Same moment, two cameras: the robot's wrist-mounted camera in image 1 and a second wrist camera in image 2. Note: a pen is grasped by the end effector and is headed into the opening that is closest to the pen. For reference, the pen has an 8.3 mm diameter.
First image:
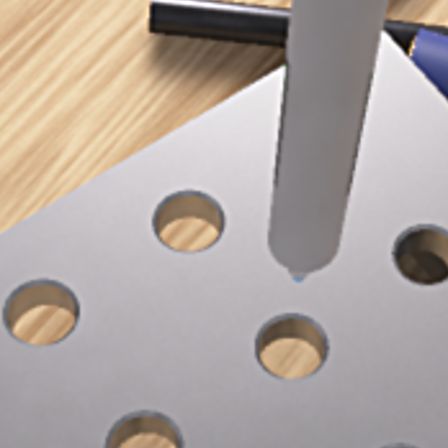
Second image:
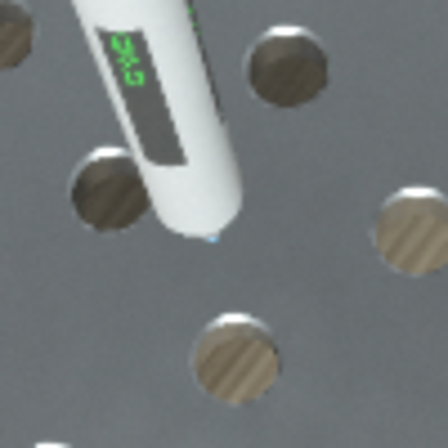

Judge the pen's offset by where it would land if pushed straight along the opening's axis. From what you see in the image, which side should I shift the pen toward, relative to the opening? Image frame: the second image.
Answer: The left
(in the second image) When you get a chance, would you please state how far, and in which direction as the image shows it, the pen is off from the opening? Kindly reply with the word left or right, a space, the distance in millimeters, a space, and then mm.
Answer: right 1.9 mm
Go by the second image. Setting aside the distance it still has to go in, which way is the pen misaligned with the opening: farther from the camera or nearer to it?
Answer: Farther
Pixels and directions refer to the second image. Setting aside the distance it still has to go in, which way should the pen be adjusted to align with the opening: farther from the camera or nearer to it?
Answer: Nearer
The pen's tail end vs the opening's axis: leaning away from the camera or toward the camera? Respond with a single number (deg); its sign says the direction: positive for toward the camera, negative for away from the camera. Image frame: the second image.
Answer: -2.5
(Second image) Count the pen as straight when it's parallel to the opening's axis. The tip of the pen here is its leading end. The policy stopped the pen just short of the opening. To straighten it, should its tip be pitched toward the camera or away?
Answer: Its tip should be pitched away from the camera.
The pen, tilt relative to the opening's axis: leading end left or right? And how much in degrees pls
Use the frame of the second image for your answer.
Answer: 0.0 degrees
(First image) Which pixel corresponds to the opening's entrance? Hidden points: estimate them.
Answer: (291, 346)
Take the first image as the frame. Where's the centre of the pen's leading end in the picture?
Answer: (297, 279)
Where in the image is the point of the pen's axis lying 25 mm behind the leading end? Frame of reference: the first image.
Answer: (311, 191)
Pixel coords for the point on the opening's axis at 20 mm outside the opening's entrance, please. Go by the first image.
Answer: (297, 287)
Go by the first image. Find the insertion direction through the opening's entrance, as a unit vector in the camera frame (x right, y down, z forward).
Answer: [-0.15, 0.45, 0.88]
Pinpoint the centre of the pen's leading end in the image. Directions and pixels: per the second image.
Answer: (212, 237)
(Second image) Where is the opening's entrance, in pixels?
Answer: (236, 360)
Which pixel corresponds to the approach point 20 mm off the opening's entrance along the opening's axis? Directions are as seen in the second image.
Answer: (218, 311)
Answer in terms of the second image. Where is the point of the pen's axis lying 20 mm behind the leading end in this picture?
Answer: (186, 159)
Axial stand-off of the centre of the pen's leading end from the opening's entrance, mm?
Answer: 31.3 mm
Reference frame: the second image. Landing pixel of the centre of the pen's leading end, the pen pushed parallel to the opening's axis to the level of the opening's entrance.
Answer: (241, 323)
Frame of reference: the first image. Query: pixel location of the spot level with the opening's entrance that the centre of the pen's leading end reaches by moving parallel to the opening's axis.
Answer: (288, 374)
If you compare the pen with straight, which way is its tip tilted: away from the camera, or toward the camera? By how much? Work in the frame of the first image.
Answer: Away from the camera, 2.3 degrees
